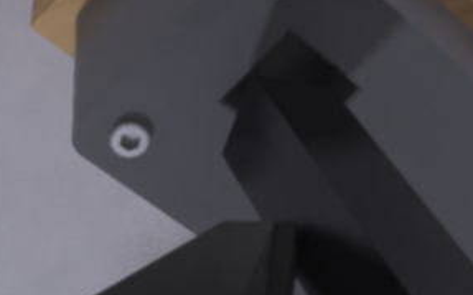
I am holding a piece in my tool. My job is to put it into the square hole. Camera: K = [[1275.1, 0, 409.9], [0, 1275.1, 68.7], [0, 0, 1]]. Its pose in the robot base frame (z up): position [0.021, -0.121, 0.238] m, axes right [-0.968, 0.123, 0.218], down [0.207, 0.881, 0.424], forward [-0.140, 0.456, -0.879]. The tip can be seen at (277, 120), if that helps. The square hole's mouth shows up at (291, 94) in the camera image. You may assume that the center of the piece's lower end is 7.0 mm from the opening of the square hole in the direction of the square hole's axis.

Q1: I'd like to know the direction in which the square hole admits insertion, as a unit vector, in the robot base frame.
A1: [0.00, 0.00, -1.00]
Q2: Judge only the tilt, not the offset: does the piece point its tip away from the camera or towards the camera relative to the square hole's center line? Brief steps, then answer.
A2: Tip at (277, 120)
30 mm back along its center line: (386, 275)
If it were straight, that would be at (318, 269)
The difference has a component of 30.8 px away from the camera
At about 8.71 px/mm, that's 30.8 / 8.71 = 3.5 mm
Its back end leans asin(3.5 / 30) = 7° that way, so its tip points towards the camera
Answer: Towards
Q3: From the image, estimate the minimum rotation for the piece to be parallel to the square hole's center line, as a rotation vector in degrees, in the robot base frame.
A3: [6, 12, 0]
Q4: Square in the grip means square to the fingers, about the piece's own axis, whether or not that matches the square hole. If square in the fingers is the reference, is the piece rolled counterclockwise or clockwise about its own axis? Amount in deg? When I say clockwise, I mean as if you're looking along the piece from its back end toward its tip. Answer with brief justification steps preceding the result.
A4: Across its tip, its midline runs from (261, 159) to (293, 81)
Square in the fingers, that would run from (280, 158) to (274, 82)
So it's rolled about 25° clockwise
Answer: Clockwise, 25°
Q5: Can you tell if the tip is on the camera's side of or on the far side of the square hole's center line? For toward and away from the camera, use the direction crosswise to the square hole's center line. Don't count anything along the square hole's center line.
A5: Camera's side
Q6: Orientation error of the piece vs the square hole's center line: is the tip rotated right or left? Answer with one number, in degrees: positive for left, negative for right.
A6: 11
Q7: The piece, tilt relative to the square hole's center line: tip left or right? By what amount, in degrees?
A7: Left, 11°
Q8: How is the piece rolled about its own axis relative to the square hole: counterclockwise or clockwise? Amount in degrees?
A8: Counterclockwise, 23°
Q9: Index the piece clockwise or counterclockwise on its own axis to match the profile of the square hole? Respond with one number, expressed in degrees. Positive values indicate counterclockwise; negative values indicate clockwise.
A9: -23
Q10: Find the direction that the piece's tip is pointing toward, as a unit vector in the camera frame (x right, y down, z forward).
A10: [-0.43, -0.46, 0.78]
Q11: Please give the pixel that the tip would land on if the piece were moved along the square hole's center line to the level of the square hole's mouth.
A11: (269, 93)
